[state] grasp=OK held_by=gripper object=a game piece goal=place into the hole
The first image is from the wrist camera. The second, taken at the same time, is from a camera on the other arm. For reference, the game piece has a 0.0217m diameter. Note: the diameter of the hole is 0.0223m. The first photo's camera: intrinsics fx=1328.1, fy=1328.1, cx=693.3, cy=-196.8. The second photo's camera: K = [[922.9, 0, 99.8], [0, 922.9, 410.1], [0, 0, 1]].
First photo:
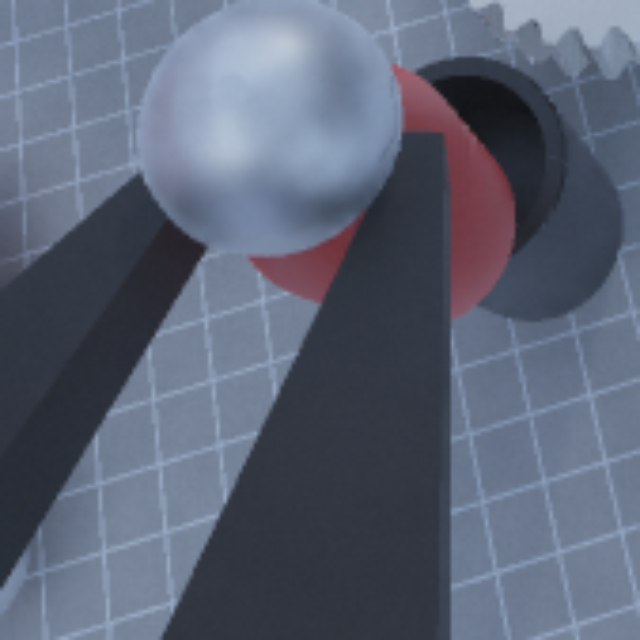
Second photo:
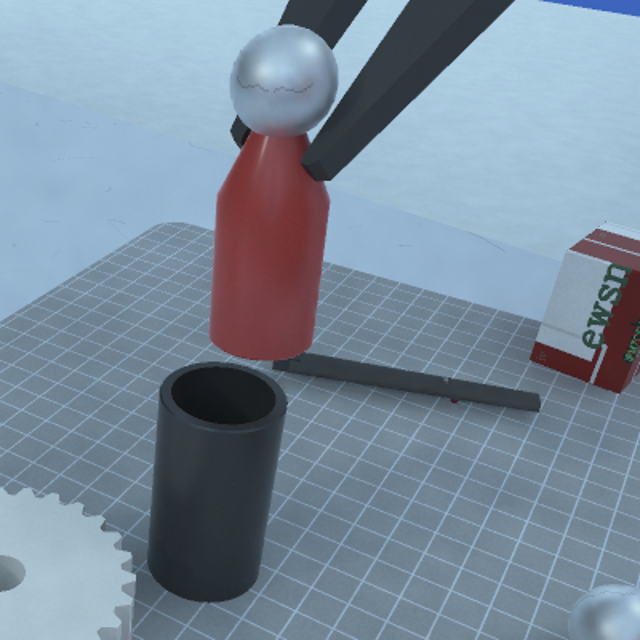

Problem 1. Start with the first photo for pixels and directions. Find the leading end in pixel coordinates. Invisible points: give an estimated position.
(420, 227)

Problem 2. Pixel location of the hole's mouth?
(456, 164)

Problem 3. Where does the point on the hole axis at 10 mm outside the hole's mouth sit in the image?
(434, 147)

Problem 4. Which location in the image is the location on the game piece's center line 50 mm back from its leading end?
(280, 128)

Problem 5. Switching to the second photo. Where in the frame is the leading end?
(260, 337)

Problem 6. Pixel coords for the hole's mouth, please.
(223, 394)

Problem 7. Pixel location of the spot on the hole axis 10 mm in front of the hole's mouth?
(228, 353)

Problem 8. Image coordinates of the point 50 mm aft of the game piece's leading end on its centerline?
(282, 92)

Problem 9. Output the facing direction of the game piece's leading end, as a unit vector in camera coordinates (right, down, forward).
[0.01, 0.85, 0.52]

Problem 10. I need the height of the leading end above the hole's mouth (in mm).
11 mm

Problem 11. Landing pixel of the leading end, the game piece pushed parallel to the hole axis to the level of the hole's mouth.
(254, 381)

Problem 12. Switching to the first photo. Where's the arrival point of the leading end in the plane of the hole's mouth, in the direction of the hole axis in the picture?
(445, 241)

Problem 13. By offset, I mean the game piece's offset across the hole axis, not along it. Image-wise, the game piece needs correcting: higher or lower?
Higher

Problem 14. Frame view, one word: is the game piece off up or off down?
down

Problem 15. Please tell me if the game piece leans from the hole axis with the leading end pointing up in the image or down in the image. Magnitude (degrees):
0°

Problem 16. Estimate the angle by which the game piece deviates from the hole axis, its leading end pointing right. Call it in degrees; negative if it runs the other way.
-4

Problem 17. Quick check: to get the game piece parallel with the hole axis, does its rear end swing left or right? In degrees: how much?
left, 4°

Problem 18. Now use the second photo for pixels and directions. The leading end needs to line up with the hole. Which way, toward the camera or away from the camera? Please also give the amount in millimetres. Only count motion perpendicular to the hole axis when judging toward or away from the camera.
toward, 7 mm
